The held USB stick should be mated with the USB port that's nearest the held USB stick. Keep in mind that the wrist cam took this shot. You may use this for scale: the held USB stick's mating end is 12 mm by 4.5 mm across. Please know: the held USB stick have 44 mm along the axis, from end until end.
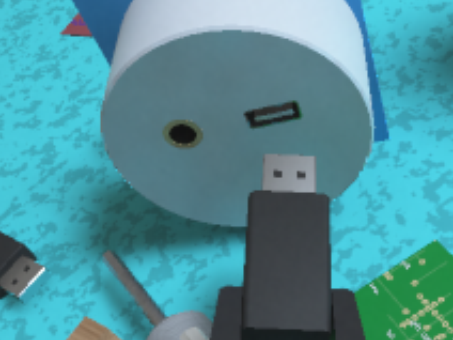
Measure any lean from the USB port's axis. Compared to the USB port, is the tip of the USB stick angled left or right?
Right.
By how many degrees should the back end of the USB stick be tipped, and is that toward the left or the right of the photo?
1.8°, toward the right.
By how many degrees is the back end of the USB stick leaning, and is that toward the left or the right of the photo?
1.8°, toward the left.
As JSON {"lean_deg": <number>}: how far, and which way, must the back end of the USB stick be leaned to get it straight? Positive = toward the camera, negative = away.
{"lean_deg": 6.3}
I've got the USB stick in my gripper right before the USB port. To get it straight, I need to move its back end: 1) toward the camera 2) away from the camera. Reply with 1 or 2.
1
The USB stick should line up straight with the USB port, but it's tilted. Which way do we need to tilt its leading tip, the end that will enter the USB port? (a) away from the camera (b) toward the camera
a
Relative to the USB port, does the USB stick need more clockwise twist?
No.
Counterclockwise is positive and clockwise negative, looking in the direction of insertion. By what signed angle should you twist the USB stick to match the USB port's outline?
+18.2°
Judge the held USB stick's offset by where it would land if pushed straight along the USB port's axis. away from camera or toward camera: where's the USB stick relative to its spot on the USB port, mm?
away from camera, 1 mm
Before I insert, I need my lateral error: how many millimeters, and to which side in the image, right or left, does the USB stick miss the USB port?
4 mm, right
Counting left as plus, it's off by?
-4 mm
